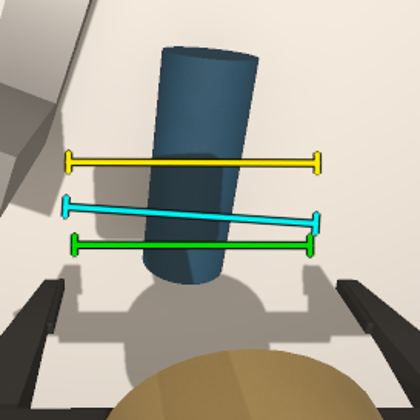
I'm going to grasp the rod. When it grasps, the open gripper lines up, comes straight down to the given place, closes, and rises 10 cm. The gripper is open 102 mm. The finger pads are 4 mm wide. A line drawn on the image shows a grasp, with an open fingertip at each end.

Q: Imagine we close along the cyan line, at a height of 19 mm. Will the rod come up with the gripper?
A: Yes
